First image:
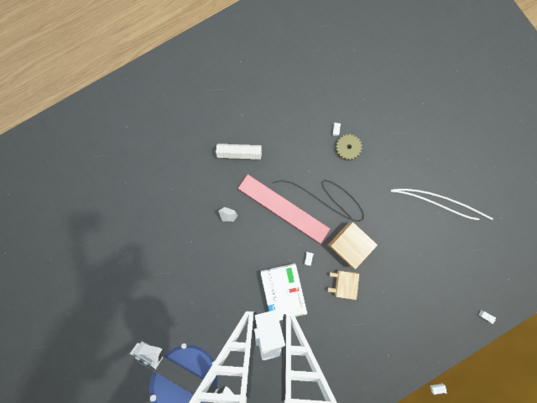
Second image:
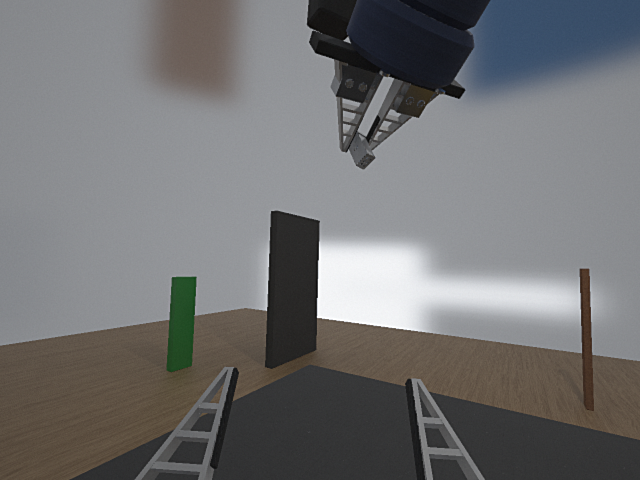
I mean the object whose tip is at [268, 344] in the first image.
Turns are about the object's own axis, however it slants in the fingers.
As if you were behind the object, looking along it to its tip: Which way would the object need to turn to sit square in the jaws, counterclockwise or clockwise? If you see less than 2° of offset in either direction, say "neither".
clockwise

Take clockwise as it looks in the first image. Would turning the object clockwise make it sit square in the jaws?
yes

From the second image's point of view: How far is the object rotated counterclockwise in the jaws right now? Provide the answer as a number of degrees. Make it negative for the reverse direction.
-17

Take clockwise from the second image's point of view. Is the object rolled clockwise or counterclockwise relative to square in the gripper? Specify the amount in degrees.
17° clockwise
